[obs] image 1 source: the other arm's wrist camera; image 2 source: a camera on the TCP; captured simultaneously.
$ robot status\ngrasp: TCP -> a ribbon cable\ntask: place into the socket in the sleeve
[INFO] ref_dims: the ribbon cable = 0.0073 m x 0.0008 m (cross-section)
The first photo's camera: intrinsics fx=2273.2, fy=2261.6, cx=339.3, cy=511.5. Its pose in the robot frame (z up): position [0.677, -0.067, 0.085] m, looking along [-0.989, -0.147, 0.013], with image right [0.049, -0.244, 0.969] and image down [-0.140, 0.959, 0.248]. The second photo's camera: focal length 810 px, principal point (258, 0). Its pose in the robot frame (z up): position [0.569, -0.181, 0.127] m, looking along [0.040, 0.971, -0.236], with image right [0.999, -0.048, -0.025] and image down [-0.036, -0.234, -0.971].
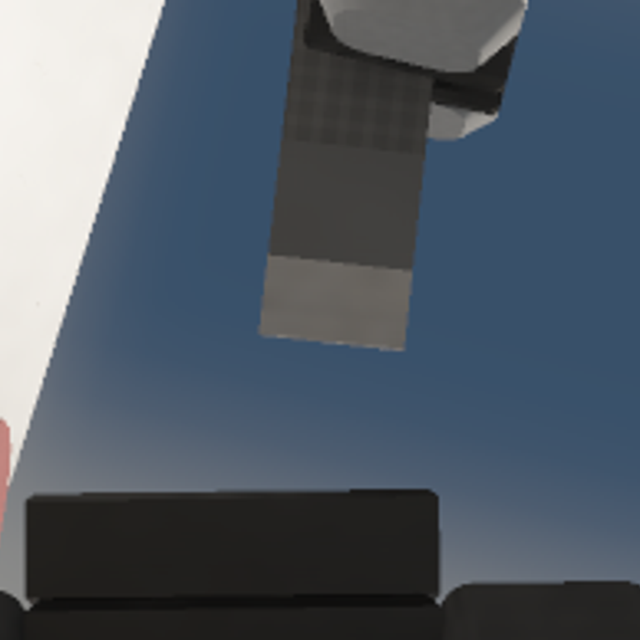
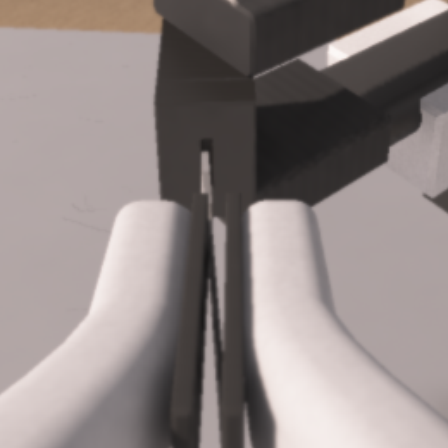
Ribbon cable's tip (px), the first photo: (331, 342)
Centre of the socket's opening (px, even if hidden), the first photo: (234, 509)
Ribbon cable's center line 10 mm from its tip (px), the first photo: (353, 149)
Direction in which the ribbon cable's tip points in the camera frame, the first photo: [-0.11, 0.99, -0.09]
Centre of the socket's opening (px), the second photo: (206, 164)
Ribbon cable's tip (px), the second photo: (205, 178)
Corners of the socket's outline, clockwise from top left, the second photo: (201, 141), (210, 140), (211, 186), (203, 187)
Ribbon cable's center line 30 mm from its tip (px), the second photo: (220, 381)
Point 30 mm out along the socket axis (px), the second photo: (205, 365)
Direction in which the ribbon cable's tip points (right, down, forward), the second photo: [-0.10, -0.36, 0.93]
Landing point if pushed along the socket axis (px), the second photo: (205, 134)
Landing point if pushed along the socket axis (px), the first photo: (334, 508)
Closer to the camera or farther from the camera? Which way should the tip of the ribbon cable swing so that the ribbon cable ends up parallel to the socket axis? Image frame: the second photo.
Closer
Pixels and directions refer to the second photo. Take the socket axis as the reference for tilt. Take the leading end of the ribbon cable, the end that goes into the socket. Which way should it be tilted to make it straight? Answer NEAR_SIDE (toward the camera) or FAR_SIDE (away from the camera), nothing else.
NEAR_SIDE
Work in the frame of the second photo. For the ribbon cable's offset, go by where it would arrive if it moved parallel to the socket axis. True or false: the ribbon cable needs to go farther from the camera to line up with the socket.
True
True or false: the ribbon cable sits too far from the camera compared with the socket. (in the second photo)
False
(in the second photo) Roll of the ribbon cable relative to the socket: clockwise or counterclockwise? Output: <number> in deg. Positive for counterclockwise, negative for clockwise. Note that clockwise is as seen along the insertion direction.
0
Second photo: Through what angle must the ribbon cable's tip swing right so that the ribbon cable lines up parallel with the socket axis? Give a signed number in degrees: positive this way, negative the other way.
3
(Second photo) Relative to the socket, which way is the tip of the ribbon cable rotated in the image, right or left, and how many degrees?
Left, 3 degrees
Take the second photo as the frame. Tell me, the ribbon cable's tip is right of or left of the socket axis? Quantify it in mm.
0 mm
